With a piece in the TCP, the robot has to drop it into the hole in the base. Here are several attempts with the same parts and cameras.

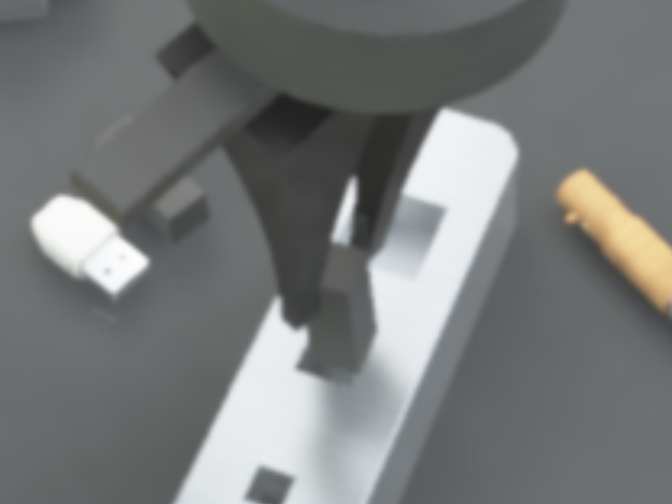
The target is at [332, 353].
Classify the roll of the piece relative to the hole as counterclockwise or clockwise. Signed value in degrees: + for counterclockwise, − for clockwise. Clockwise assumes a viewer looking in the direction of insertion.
+1

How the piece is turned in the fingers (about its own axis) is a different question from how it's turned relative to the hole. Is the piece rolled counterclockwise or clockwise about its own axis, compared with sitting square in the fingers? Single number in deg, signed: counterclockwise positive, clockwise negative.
+20

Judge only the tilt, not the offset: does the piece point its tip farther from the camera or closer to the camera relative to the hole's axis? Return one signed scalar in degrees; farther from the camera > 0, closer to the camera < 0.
-3

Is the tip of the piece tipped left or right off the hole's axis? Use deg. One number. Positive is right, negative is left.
+1

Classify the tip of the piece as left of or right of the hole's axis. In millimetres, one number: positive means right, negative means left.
+3.1

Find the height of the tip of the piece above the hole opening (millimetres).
3.7

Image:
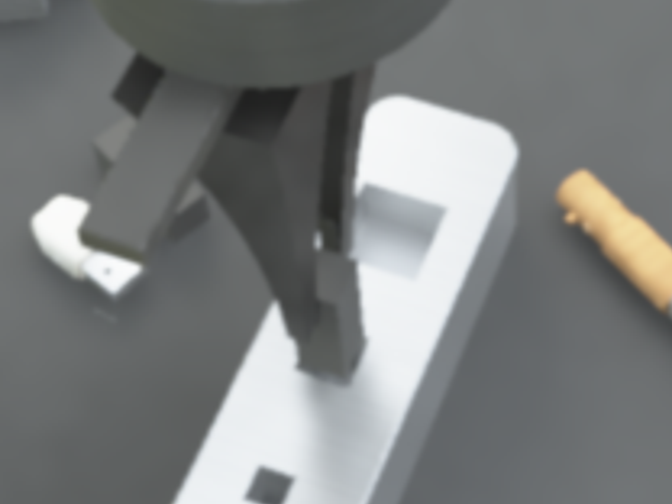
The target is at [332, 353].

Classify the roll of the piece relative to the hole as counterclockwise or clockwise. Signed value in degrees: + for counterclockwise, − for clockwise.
0

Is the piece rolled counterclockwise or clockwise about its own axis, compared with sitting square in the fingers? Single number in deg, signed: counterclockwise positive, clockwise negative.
0

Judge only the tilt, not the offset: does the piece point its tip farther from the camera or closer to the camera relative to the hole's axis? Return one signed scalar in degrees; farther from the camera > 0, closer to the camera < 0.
0

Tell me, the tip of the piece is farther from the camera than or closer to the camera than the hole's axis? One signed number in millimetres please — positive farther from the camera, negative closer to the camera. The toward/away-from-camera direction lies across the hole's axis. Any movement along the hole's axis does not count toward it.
0.0

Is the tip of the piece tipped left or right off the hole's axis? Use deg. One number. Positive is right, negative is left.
0

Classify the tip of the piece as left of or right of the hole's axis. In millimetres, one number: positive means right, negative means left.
0.0

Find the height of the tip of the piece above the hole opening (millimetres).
2.2

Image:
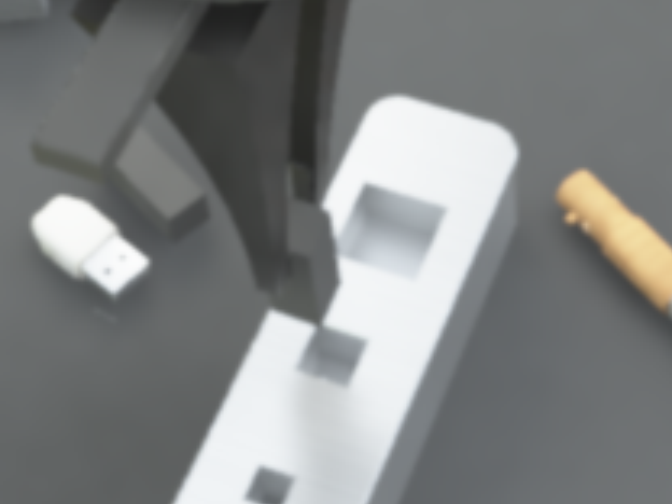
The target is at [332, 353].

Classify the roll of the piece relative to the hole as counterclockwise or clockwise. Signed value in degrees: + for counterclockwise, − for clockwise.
0

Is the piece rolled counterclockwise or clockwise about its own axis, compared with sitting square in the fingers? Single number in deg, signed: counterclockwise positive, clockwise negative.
0

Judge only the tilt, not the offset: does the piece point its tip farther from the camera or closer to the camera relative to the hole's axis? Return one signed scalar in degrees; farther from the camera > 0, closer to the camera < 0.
+3

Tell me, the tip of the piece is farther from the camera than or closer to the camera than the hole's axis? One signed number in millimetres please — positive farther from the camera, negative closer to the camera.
+3.4

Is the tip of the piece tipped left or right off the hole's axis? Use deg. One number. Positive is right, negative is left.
+1

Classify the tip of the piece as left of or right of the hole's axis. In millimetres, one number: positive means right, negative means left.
-3.9

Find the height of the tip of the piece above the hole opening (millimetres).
20.4

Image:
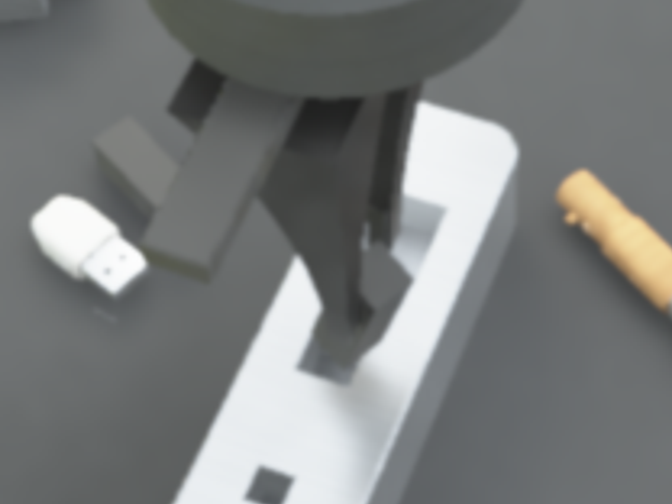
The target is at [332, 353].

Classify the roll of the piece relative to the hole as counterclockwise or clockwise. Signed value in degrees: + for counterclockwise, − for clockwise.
-25

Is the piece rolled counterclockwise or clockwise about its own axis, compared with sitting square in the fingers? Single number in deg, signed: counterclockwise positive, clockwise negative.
-26

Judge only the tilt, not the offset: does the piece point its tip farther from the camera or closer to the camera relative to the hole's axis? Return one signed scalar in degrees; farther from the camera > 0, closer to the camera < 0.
+7

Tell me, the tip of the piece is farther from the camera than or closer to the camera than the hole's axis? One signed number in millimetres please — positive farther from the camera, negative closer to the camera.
-1.8

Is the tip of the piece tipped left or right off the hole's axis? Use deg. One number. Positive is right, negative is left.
-14

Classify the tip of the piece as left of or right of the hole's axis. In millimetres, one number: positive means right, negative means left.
+3.6

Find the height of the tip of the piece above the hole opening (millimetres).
10.0

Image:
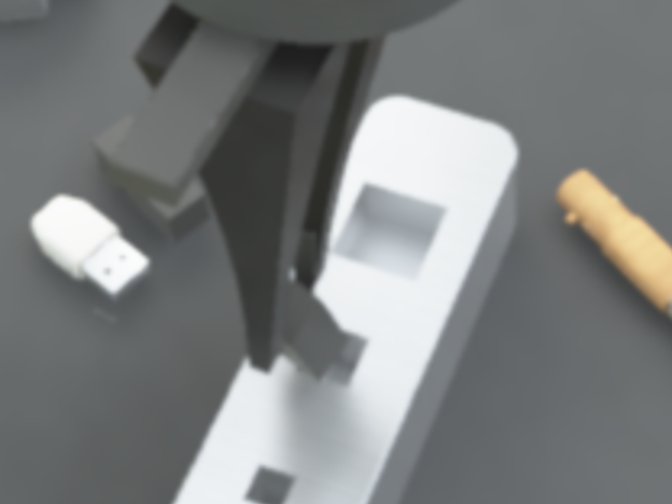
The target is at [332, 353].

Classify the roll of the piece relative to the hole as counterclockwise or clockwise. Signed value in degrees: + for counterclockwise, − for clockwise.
-16

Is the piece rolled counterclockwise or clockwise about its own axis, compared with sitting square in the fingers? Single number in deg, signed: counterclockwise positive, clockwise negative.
-17

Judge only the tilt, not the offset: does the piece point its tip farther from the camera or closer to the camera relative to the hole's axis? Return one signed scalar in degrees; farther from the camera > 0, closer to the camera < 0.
+13

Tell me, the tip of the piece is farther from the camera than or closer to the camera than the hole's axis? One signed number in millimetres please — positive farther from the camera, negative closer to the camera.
-0.2

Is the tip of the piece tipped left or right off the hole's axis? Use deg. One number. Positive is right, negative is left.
+9

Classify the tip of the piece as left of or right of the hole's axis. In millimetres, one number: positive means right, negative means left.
-3.8

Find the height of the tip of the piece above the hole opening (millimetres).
4.7

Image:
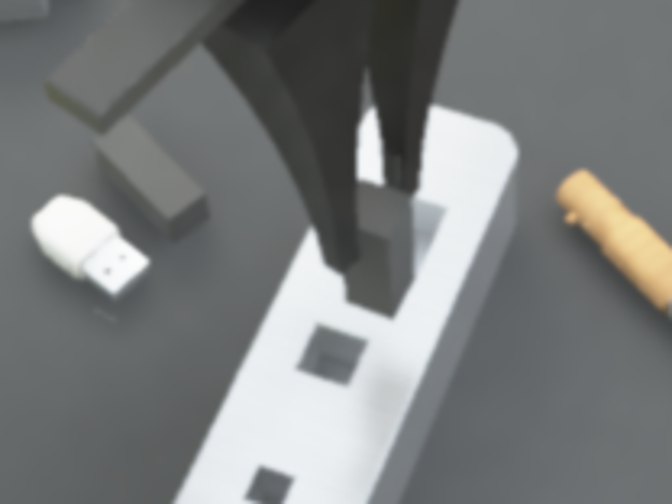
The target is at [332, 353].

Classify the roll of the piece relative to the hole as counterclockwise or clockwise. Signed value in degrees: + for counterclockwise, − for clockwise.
-3

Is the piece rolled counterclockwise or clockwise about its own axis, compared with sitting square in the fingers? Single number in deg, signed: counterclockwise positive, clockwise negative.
+13

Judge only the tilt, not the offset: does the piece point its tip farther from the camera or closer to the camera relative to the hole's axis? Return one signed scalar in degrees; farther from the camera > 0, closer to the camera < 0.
-1

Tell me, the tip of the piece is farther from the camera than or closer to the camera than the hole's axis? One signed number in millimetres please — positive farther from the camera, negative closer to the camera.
+2.0

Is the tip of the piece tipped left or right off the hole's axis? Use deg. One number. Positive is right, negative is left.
0

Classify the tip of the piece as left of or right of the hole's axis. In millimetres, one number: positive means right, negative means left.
+12.3

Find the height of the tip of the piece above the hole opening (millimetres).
22.2

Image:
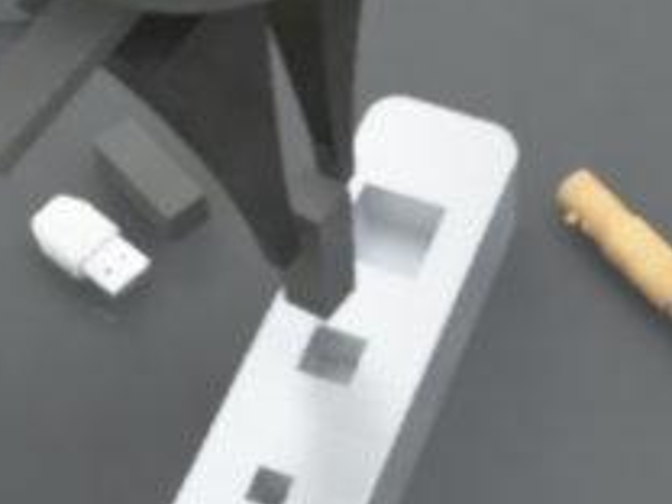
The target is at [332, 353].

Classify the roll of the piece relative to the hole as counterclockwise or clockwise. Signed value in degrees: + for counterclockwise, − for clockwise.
-11

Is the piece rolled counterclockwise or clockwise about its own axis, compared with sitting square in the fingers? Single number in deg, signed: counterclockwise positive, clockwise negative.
+1

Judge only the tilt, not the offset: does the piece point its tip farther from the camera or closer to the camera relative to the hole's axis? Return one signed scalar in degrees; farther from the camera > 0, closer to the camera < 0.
-9

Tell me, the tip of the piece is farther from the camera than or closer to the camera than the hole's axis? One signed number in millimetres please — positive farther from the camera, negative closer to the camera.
+4.1

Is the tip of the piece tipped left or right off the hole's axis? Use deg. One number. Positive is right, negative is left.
-1

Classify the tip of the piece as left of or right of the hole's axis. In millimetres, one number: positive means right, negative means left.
-0.9

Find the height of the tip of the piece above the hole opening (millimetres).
19.6

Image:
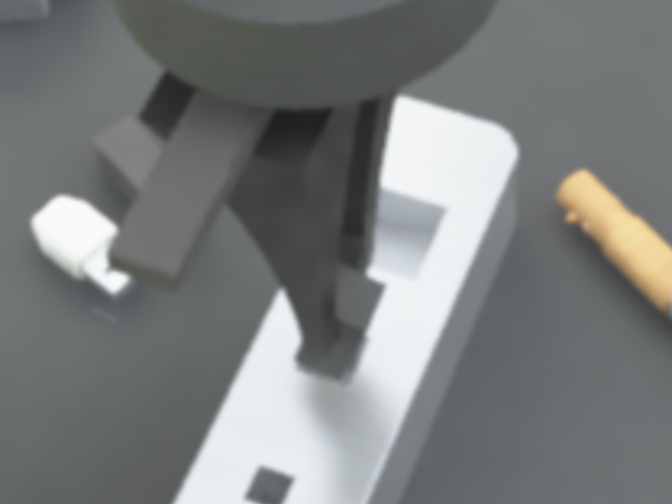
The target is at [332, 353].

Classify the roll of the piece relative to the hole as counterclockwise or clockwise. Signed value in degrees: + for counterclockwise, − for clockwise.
+1

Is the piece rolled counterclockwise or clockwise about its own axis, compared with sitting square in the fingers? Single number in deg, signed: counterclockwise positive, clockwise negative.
+2

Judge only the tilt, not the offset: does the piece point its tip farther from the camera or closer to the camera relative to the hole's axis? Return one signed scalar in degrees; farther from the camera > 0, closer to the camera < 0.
+11

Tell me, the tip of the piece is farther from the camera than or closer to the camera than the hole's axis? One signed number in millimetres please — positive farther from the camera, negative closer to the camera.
-2.0

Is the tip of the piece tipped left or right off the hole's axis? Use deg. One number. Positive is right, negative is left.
-12

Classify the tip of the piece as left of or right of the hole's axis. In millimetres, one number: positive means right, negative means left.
-1.2

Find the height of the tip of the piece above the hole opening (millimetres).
6.4
